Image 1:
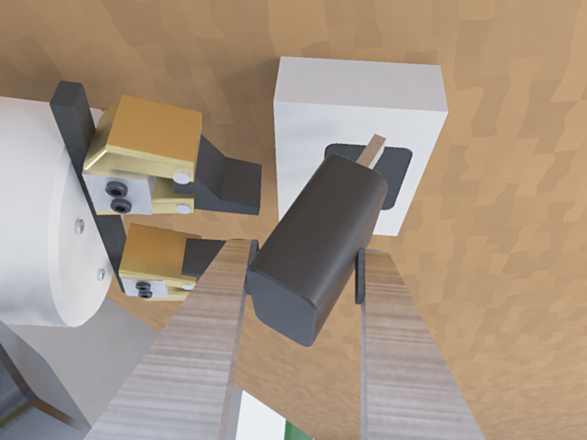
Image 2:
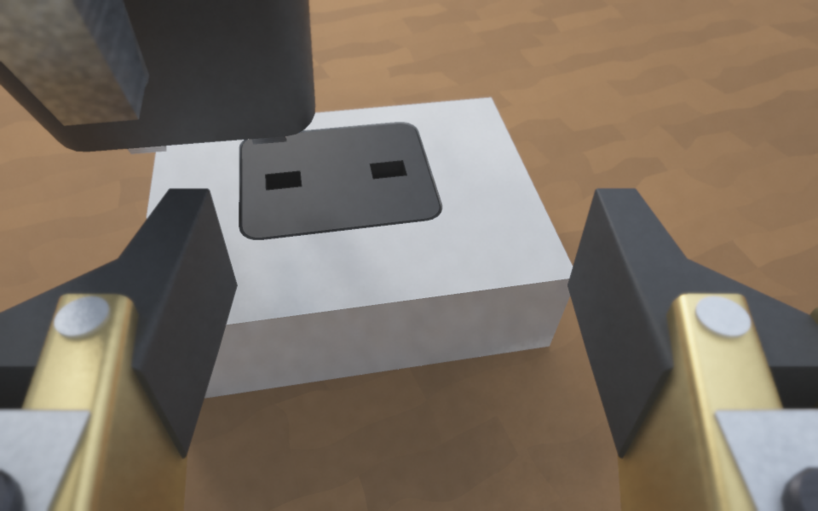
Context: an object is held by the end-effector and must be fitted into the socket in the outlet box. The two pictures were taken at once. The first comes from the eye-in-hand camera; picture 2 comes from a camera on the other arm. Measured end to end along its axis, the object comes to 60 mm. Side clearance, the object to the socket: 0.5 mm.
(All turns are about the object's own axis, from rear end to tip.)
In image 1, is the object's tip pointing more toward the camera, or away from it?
away
